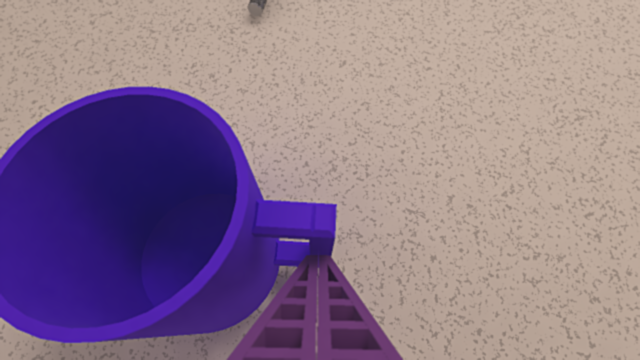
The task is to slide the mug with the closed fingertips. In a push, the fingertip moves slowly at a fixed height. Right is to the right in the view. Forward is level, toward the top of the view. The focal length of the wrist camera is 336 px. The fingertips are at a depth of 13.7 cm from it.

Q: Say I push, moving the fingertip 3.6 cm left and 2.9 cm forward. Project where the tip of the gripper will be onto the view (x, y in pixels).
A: [236, 205]

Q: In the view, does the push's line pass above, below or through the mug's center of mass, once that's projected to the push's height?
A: Above it

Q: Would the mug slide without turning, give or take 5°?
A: No.

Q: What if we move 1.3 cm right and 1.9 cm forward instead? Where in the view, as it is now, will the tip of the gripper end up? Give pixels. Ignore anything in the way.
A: [347, 228]

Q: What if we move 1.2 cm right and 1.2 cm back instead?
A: [347, 303]

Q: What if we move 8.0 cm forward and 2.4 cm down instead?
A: [318, 135]
